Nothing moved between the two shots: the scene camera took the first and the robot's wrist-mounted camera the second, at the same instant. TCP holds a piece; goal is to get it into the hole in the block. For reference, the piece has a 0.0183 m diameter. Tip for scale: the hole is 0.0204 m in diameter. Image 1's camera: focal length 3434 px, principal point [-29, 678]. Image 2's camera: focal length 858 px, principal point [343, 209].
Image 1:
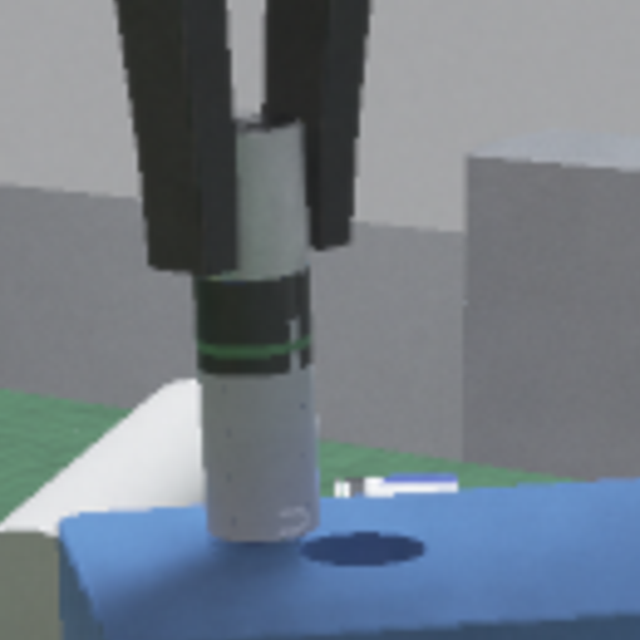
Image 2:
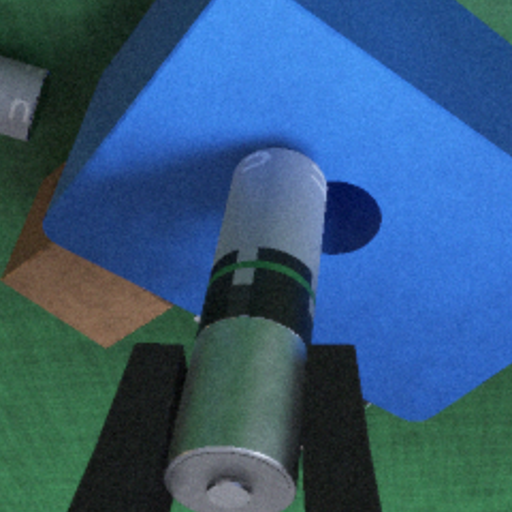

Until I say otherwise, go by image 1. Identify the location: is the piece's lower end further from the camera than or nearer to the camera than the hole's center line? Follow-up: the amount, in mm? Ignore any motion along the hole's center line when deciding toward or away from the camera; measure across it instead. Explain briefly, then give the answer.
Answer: Image 1: leading end at [263, 527], hole at [362, 549]
Image 2: leading end at [280, 184], hole at [332, 219]
Let g be the gap along the axis, d the offset away from image 1's camera, and s the offset to the right in image 1
s ≈ -15.7 mm
In image 1 it looks 3.6 mm out along the axis: 0.96 g + 0.27 d = 3.6
In image 2 it looks -10.3 mm across the axis (right is positive): 0.73 d + 0.68 s = -10.3
Solving: g = 3.6 mm, d = 0.5 mm
=> 0.5 mm further

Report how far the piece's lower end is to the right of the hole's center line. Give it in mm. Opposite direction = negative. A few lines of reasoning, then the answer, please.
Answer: Leading end at [263, 527], hole at [362, 549]
Gap along the axis ≈ 3.7 mm
Pushed straight in, it lands at [264, 549]
Its miss has a component of 98.4 px to the left
Scale that way ≈ 6.29 px/mm
Offset = 98.4 / 6.29 = 15.6 mm
=> -15.6

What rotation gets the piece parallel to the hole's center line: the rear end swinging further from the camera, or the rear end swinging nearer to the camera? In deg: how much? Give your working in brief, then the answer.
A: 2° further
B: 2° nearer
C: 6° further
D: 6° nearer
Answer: If it were straight, the piece would be seen about 75° from end-on
It's seen about 73° from end-on
Its rear end leans 75 - 73 = 2° nearer to the camera, so its leading end points further from the camera
=> A
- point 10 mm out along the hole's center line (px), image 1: [362, 488]
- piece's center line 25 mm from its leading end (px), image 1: [255, 375]
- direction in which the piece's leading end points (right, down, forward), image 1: [0.08, 0.94, 0.32]
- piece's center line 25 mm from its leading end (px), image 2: [264, 277]
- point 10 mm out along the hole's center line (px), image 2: [331, 253]
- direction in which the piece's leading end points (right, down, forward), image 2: [0.05, -0.65, 0.75]
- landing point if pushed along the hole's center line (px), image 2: [281, 172]

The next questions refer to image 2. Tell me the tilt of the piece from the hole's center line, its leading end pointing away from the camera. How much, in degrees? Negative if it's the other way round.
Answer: 0

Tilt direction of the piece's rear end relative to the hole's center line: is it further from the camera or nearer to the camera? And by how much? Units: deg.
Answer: 0°

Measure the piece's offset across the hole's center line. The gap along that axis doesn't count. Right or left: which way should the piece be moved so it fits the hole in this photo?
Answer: right
